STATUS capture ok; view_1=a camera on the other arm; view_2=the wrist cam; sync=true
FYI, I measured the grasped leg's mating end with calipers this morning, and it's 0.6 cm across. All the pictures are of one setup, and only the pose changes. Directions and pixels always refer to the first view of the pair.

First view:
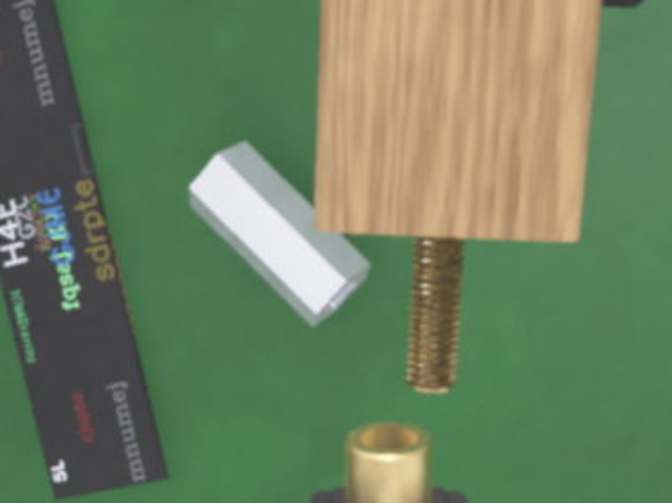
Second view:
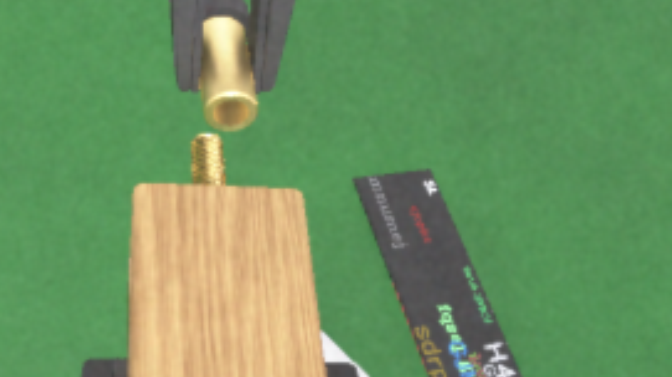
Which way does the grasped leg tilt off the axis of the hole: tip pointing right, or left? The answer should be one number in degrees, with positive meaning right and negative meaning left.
-2

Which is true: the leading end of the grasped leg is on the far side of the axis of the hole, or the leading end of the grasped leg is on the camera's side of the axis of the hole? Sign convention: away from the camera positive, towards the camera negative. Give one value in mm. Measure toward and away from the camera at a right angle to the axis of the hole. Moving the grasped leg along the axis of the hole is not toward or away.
2

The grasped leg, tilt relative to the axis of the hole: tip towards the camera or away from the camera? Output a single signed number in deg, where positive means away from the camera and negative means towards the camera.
0
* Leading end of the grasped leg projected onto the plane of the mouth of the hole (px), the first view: (429, 433)

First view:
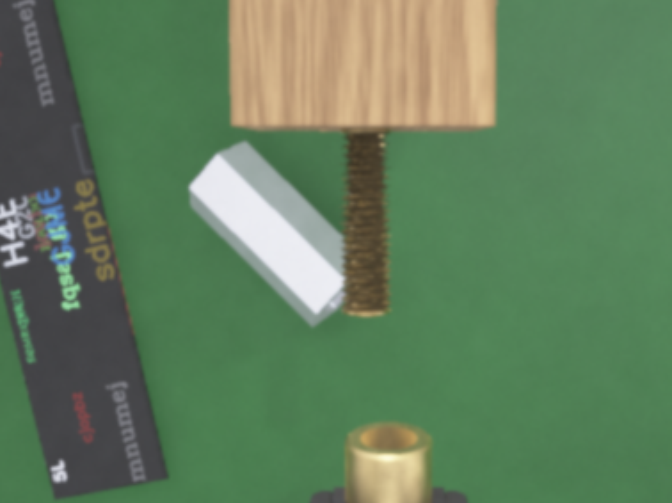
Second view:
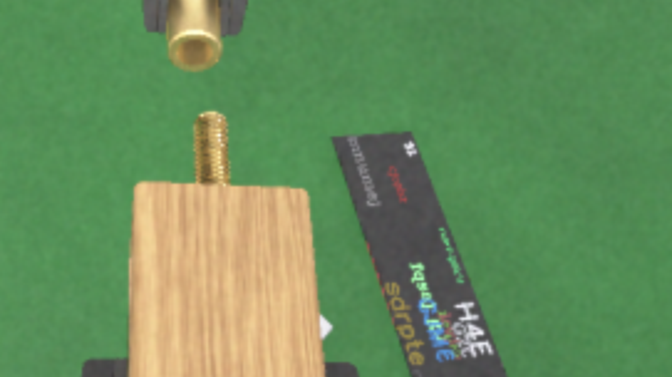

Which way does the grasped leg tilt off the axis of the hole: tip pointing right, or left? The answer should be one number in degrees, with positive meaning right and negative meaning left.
0

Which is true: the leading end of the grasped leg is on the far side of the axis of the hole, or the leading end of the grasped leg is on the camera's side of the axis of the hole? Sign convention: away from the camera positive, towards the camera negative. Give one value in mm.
3

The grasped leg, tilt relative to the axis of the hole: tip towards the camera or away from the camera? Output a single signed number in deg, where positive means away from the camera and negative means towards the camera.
-9
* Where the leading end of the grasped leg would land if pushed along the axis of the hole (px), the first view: (367, 429)

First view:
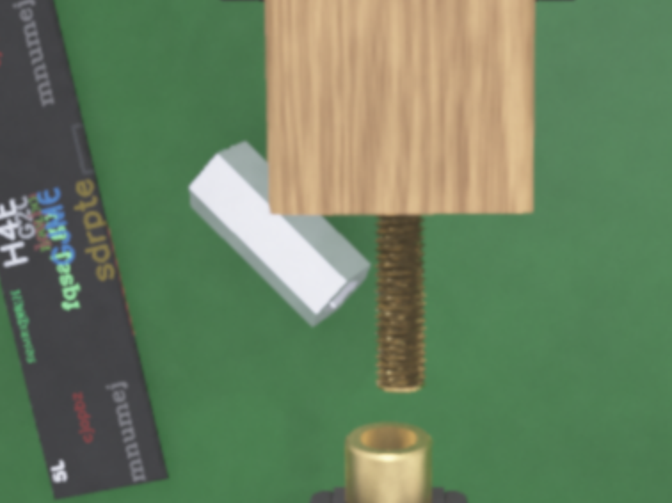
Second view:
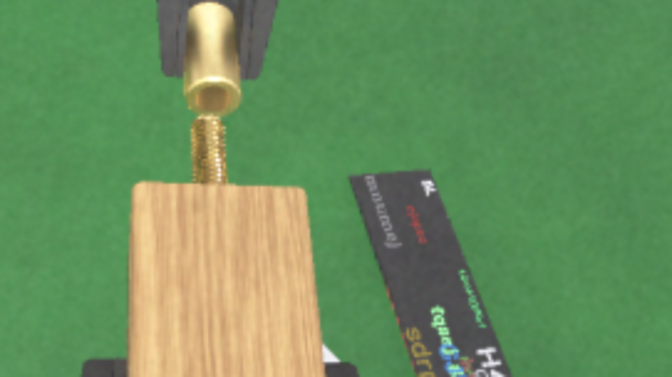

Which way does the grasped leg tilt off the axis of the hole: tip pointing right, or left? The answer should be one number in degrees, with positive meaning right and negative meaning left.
1

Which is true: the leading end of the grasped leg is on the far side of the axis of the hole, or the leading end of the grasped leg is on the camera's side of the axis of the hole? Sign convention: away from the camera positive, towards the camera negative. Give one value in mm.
0

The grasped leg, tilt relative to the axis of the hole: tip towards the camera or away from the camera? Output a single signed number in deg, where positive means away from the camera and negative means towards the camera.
-8
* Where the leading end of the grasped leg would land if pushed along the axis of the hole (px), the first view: (400, 439)

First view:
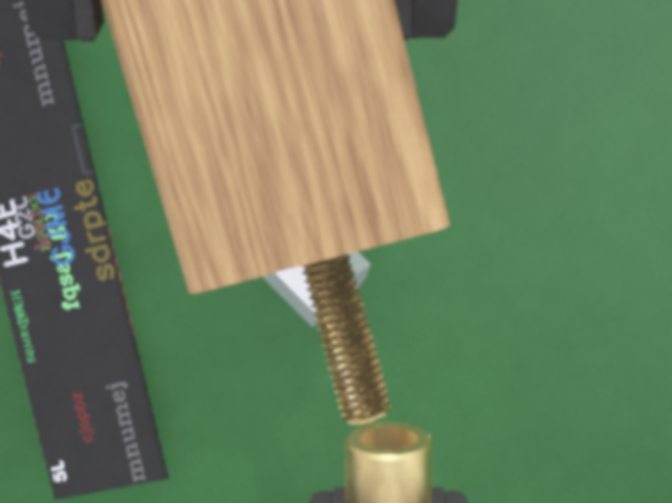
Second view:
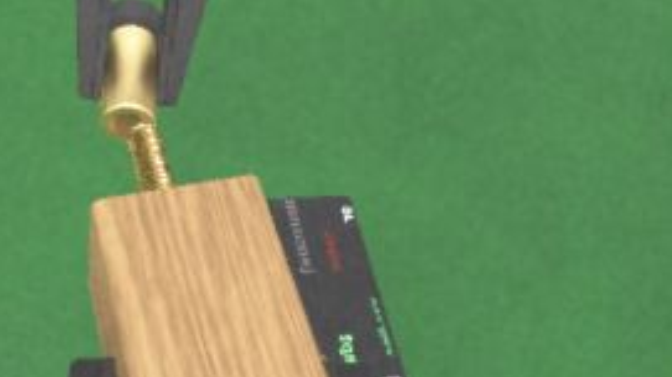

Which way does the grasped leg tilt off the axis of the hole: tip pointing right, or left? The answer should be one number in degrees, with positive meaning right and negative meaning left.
14

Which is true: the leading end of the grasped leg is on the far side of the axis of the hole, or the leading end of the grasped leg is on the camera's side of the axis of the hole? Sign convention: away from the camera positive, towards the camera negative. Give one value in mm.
-3

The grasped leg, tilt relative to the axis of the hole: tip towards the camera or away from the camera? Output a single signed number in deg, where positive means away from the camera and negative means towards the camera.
-4
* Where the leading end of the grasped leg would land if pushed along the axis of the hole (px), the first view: (367, 447)

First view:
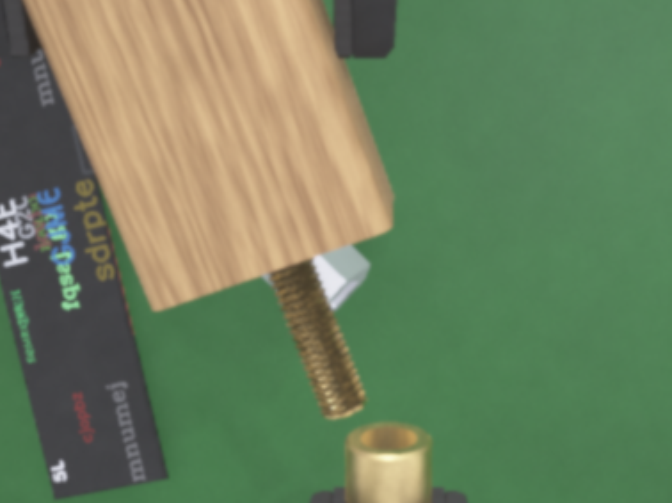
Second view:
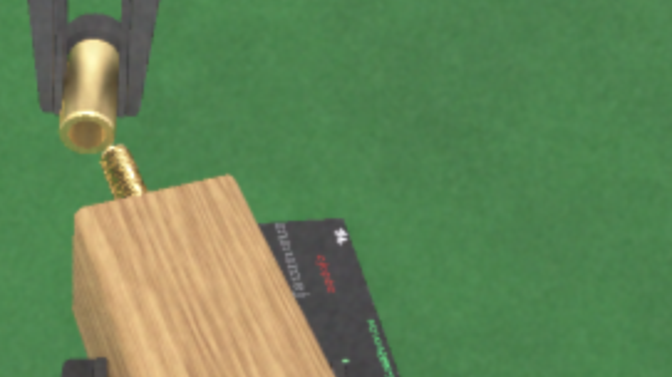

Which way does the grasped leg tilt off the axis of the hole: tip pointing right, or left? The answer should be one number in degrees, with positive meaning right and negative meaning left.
19

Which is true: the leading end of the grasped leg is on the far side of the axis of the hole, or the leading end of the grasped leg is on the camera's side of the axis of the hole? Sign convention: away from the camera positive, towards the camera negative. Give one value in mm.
2

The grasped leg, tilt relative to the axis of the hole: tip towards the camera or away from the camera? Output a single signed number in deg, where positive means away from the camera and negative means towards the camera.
-3
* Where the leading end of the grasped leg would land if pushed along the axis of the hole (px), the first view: (345, 430)

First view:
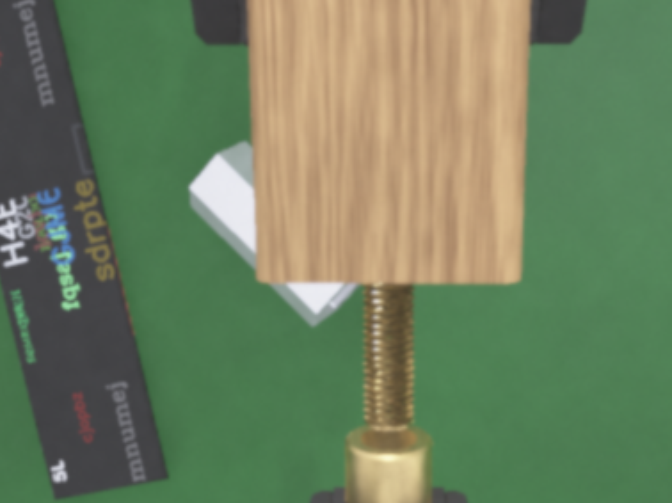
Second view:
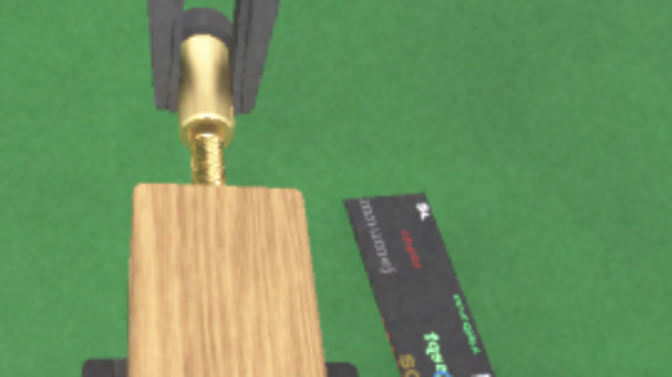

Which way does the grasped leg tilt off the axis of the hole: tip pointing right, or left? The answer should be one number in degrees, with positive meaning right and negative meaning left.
0

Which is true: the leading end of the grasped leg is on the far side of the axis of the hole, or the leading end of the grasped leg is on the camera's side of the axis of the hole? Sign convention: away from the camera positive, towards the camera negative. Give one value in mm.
0

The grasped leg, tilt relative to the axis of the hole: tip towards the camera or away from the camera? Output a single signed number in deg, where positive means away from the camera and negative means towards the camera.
0
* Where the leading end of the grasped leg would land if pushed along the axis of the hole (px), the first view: (388, 438)
